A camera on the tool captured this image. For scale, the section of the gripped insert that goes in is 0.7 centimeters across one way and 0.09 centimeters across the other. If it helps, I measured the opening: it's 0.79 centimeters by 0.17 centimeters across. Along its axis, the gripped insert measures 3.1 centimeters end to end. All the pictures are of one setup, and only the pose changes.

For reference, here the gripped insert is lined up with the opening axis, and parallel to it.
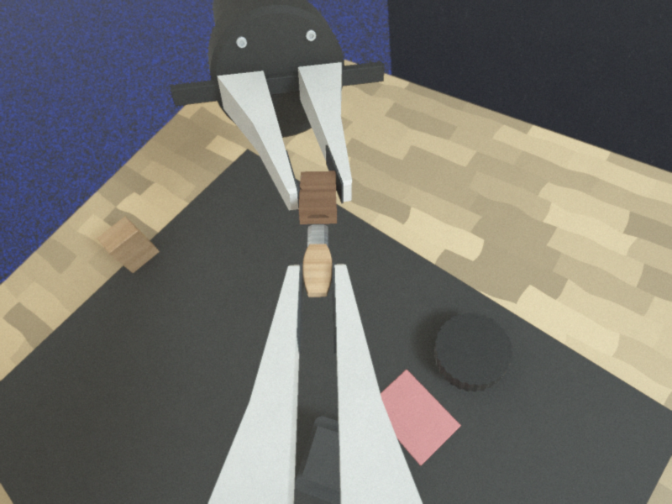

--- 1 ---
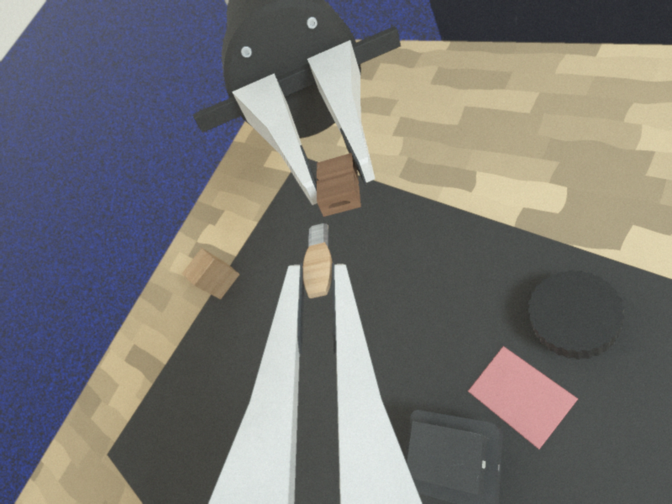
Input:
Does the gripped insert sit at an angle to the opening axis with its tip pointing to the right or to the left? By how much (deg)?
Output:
0.0 degrees

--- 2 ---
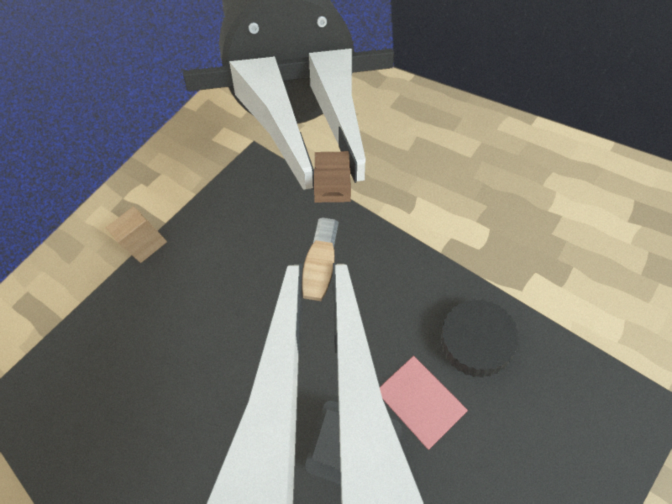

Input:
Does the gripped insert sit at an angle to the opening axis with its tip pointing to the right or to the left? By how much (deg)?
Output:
Right, 10.1 degrees
